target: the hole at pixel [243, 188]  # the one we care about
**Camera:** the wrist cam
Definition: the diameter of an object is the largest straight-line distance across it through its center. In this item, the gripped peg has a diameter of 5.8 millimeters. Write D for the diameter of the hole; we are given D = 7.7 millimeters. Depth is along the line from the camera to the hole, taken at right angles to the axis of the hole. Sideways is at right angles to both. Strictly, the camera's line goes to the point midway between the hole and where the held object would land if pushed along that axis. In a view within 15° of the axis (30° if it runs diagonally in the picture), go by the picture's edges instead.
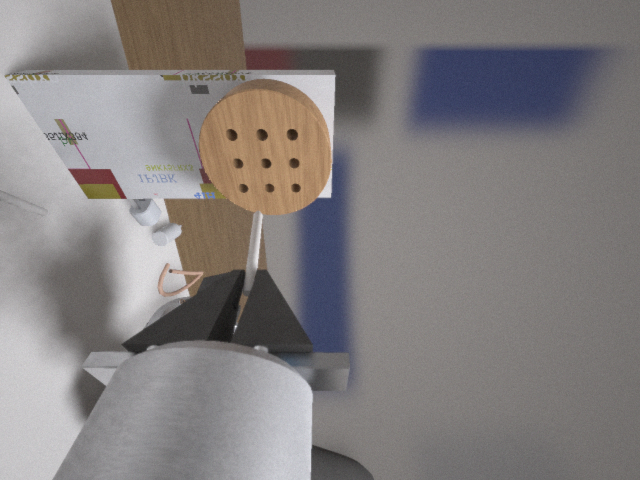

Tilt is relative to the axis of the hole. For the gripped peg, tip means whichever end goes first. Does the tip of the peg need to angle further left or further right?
Further right
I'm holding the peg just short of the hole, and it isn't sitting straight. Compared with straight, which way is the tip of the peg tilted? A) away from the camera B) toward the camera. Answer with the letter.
B
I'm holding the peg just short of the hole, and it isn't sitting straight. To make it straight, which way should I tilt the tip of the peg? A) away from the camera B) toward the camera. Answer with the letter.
A
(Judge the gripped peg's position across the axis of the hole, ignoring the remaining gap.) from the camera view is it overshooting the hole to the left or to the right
to the right
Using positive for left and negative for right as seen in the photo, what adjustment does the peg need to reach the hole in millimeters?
+15 mm
